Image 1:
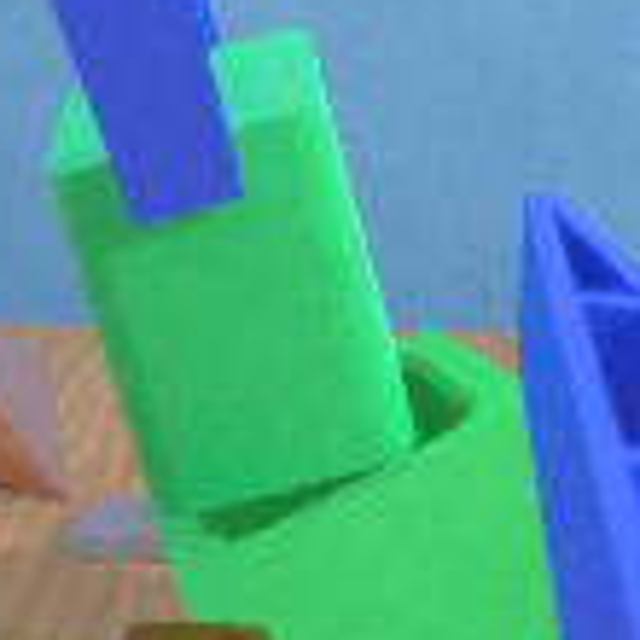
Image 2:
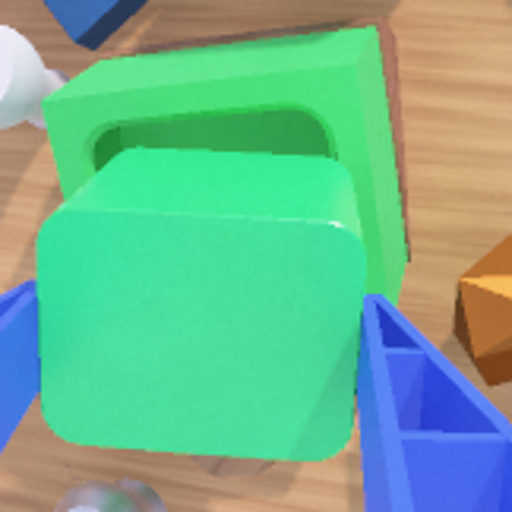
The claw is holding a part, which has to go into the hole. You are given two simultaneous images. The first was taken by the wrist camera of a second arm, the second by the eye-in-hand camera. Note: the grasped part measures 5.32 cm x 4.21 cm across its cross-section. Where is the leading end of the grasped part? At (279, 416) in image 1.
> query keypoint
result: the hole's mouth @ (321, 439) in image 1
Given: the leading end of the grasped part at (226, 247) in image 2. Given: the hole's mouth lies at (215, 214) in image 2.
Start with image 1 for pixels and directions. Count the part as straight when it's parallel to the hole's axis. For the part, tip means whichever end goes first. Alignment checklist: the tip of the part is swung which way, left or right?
left
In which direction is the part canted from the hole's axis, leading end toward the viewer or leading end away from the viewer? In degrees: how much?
10.9° away
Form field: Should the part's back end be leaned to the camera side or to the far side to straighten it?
The back end should be leaned 10.9° to the far side.
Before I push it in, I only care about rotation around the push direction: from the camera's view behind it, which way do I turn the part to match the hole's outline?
Counterclockwise
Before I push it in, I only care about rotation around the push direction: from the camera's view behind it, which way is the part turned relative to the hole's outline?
Clockwise
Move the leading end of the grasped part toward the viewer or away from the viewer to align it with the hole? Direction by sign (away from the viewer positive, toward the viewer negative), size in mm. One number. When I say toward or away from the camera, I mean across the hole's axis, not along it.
4
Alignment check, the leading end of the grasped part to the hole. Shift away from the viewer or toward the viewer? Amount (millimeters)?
4 mm away
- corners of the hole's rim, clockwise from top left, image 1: (187, 463), (400, 353), (479, 411), (223, 546)
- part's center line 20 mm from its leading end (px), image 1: (247, 306)
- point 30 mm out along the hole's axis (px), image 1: (244, 279)
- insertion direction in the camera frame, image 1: [0.43, 0.90, 0.07]
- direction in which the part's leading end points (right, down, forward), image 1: [0.26, 0.94, 0.24]
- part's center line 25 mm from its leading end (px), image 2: (215, 281)
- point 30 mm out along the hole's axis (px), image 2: (175, 273)
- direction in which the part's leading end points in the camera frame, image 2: [0.06, -0.24, 0.97]
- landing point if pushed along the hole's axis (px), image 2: (235, 232)
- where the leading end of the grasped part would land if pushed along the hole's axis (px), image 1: (299, 458)
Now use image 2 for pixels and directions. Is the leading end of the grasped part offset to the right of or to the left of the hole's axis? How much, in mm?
5 mm right
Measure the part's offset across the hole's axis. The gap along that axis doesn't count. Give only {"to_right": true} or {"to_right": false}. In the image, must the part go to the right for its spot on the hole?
{"to_right": false}
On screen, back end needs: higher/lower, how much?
Lower, 9.9°
